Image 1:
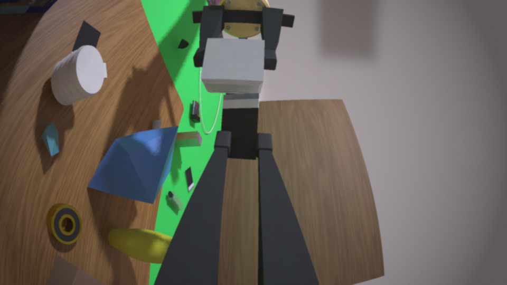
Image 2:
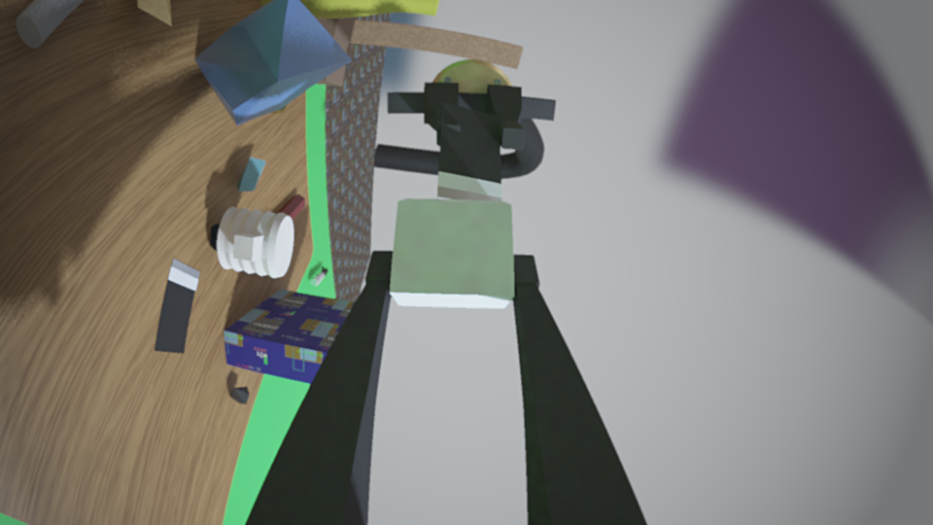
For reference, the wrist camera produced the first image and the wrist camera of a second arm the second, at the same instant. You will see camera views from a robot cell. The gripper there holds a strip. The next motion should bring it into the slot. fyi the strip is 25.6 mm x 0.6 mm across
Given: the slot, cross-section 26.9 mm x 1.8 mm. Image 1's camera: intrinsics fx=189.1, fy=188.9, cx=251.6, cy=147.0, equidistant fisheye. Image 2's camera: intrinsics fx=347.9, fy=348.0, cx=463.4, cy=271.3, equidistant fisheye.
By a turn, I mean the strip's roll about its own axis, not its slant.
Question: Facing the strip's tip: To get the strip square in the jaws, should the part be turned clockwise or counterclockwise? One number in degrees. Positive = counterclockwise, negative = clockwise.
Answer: 19

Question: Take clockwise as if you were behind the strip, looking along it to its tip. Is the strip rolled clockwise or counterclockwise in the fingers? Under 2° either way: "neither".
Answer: Counterclockwise

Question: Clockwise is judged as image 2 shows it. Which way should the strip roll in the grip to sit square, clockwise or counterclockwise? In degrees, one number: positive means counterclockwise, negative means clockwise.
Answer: 19

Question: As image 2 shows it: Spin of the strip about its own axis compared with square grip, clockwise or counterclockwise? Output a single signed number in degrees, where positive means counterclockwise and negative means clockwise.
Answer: -19
